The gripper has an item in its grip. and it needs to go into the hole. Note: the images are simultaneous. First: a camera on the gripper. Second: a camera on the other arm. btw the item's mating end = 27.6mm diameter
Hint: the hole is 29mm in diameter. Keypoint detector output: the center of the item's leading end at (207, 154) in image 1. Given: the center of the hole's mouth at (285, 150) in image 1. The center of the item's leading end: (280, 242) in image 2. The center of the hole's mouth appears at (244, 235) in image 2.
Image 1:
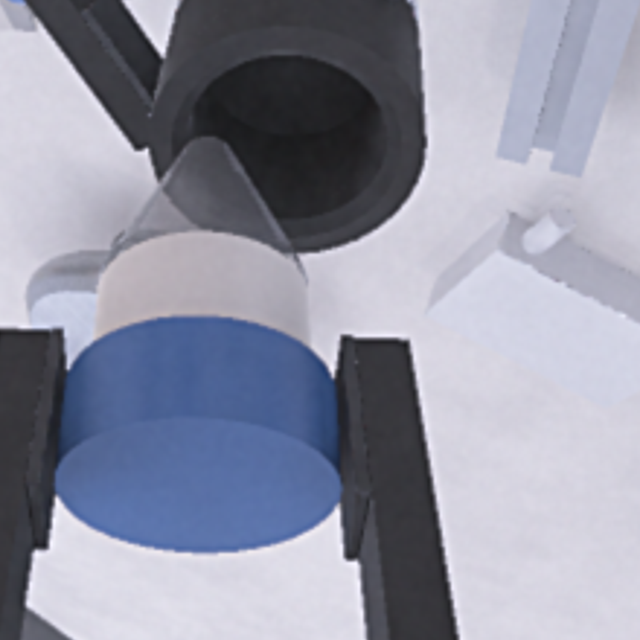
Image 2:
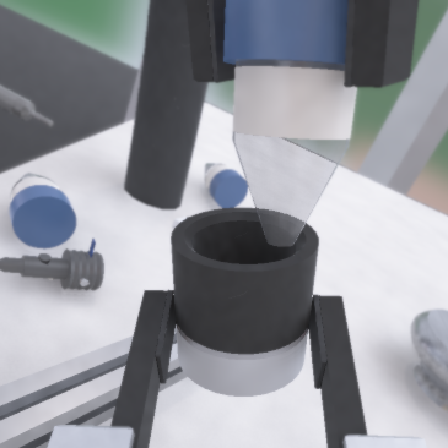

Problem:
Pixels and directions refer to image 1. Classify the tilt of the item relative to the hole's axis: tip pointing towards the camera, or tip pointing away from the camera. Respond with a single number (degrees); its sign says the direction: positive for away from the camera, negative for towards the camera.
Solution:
-8.3

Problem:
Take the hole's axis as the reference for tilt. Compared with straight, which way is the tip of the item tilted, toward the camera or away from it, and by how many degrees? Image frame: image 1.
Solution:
Toward the camera, 8.3°

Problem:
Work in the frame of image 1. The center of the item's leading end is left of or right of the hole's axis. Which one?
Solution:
Left

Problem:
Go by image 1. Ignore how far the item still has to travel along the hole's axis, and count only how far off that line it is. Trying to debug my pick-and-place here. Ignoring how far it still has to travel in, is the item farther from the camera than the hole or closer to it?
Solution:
Farther
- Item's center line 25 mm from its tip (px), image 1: (203, 290)
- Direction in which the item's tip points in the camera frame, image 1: [0.04, -0.80, 0.59]
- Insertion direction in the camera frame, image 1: [0.12, -0.70, 0.70]
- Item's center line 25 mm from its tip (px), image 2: (289, 142)
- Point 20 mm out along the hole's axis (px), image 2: (247, 161)
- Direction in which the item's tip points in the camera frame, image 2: [-0.05, 0.92, 0.39]
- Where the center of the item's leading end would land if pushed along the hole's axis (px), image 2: (280, 246)
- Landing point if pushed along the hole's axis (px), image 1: (207, 149)
